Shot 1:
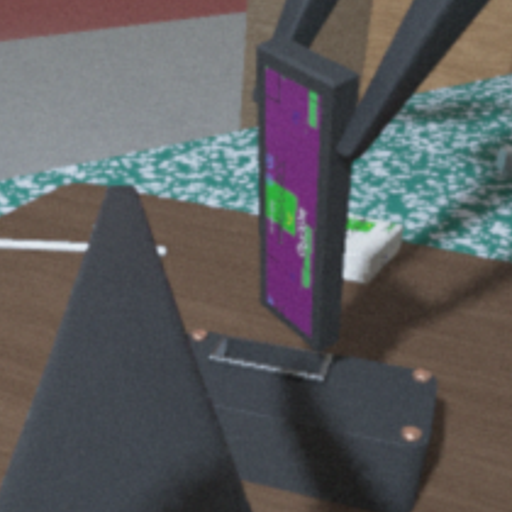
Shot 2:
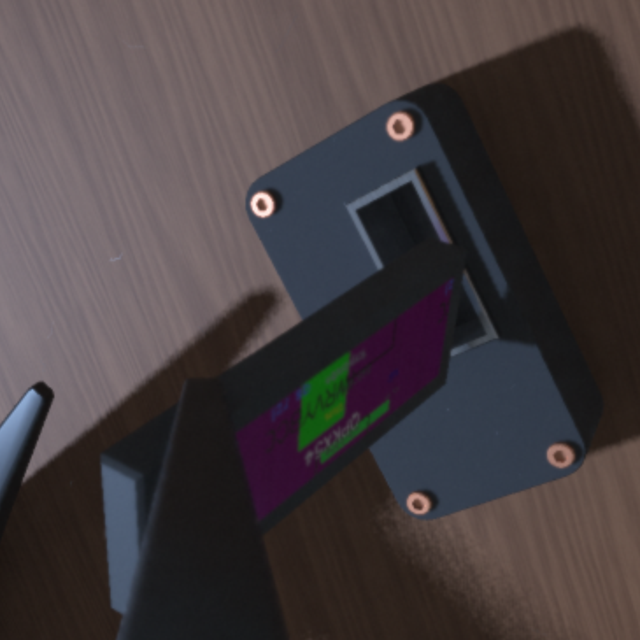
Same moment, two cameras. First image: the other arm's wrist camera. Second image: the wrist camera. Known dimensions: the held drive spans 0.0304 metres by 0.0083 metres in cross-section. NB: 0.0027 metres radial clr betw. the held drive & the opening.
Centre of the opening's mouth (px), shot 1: [270, 355]
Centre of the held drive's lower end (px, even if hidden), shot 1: [298, 324]
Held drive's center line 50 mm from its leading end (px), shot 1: [301, 201]
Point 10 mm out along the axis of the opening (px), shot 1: [273, 329]
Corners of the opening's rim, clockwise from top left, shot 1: [225, 336], [326, 355], [319, 374], [214, 354]
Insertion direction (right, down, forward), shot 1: [0.01, 0.85, 0.52]
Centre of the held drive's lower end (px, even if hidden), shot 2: [440, 311]
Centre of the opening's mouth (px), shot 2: [420, 272]
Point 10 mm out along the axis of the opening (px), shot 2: [407, 285]
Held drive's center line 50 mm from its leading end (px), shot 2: [295, 419]
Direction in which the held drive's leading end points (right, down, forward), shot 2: [0.64, -0.48, 0.61]
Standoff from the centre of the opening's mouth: 11.4 mm
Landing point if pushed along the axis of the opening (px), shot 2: [454, 295]
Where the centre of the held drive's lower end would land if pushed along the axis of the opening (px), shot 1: [294, 353]

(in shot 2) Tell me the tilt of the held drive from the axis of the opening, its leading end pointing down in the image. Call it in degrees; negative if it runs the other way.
-8

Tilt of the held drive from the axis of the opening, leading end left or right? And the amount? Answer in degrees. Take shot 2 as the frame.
Right, 14°

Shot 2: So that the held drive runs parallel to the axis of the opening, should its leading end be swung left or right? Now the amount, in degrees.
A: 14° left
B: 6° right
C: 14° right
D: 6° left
A

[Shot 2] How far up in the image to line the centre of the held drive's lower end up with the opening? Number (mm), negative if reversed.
+4.0

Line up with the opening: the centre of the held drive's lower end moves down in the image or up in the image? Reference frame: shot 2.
Up

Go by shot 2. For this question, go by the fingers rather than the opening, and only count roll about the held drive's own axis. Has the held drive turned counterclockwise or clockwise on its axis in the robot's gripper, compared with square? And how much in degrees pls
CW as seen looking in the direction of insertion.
0°

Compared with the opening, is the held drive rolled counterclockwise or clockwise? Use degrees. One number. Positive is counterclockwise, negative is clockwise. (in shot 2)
-38

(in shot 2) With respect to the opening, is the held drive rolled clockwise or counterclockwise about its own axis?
Clockwise

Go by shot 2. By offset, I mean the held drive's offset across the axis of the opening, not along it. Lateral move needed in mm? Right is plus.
-7.5 mm

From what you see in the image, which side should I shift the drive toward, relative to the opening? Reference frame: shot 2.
The left
